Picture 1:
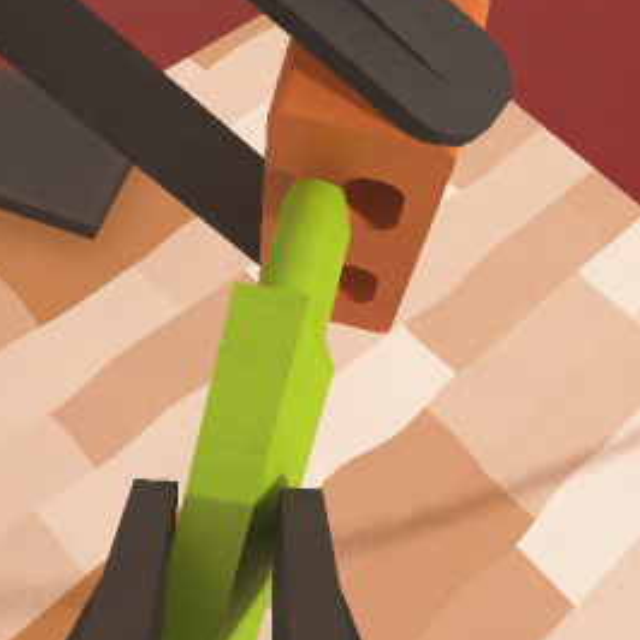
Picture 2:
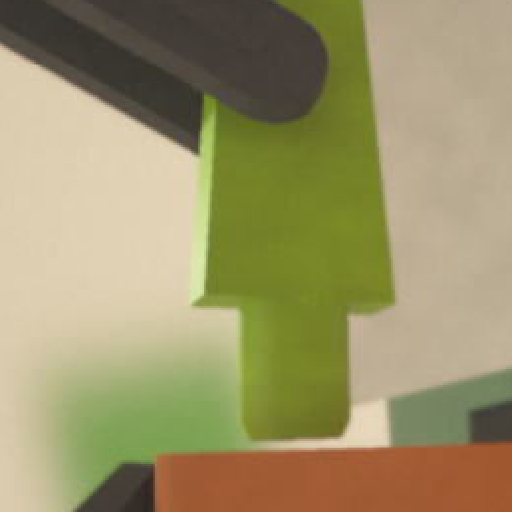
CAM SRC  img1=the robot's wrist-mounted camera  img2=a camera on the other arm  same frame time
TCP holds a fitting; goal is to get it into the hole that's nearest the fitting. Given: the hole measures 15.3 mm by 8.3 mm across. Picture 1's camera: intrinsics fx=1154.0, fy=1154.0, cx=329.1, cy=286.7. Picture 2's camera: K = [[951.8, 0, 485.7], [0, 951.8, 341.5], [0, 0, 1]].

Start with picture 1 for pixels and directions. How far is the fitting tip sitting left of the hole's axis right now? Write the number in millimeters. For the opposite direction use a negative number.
6.4
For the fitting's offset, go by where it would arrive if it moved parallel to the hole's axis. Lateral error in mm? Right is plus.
-6.4 mm
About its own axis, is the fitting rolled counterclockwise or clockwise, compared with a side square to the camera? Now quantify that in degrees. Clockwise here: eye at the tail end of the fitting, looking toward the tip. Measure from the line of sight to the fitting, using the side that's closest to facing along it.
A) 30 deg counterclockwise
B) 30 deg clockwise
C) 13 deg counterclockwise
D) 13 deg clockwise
C
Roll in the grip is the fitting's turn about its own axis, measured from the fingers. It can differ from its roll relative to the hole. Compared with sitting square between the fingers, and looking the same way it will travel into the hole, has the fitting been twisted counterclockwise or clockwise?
counterclockwise
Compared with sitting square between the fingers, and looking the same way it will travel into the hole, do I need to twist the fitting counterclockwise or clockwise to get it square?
clockwise
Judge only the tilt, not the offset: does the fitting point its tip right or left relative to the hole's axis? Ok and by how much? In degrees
0 deg
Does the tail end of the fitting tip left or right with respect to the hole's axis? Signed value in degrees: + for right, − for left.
0
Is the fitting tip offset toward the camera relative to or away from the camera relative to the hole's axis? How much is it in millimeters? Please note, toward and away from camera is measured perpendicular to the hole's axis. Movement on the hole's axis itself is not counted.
Toward, 1.2 mm
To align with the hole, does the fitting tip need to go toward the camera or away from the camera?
Away
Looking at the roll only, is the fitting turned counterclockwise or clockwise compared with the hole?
Counterclockwise
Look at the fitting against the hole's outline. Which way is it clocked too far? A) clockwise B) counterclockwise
B
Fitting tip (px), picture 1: (321, 201)
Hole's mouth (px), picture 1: (370, 205)
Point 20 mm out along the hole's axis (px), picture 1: (336, 345)
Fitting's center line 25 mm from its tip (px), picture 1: (274, 380)
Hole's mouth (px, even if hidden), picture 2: (300, 453)
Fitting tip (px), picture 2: (296, 438)
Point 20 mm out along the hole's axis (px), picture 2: (297, 312)
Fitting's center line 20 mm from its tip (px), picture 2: (293, 290)
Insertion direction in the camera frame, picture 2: [0.05, 0.99, -0.14]
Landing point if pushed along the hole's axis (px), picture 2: (296, 452)
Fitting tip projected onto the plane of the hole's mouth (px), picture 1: (324, 190)
